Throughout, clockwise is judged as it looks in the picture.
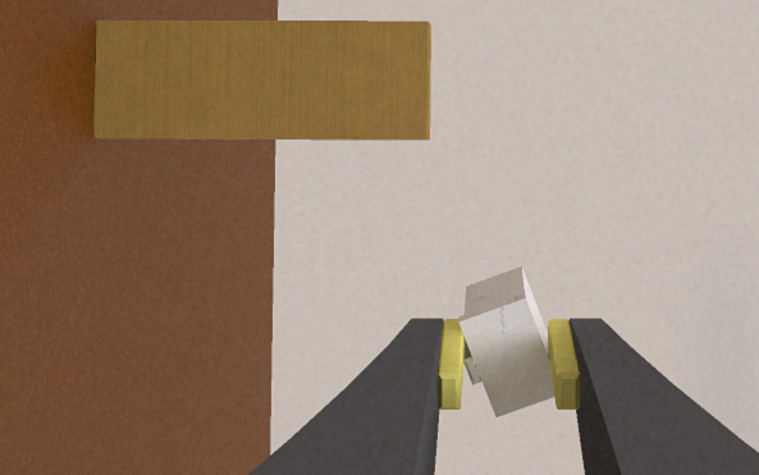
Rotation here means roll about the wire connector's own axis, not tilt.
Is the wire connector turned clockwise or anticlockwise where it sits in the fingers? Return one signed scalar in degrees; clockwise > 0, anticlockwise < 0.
-20
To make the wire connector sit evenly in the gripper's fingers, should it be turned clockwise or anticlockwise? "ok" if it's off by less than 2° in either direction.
Clockwise
